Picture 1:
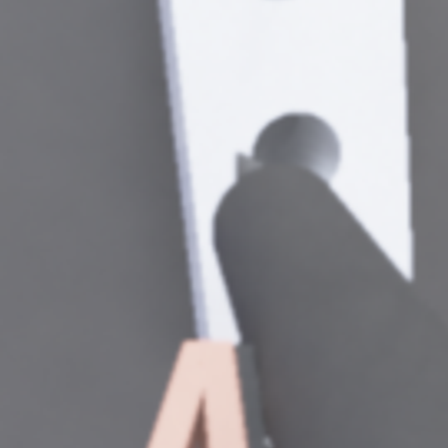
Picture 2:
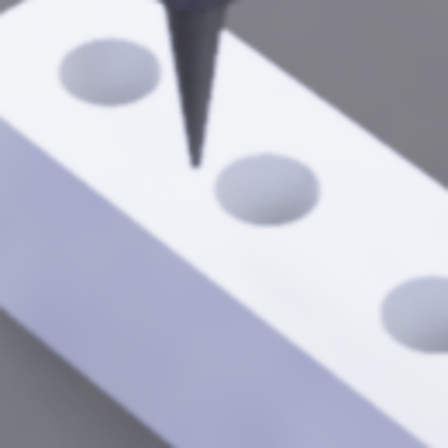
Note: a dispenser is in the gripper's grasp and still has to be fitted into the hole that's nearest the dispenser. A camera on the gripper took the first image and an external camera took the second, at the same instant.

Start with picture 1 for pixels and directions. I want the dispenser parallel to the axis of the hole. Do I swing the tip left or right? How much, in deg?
left, 1 degree
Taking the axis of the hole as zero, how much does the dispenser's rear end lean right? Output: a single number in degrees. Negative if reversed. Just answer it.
-1
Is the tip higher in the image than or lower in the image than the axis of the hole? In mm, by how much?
higher, 2 mm
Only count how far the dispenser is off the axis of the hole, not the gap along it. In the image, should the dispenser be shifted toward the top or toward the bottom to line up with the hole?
Toward the bottom
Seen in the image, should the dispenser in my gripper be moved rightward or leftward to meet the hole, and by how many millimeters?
Rightward, 12 mm
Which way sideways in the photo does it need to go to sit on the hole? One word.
right
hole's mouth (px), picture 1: (296, 156)
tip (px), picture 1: (239, 156)
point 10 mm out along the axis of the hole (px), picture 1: (307, 170)
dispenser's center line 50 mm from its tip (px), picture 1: (293, 259)
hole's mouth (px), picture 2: (267, 189)
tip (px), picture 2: (195, 165)
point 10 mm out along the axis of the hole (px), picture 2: (269, 142)
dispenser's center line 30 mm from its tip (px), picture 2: (194, 17)
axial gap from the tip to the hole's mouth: 9 mm
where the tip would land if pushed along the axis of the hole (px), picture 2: (195, 211)
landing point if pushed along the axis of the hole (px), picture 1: (231, 143)
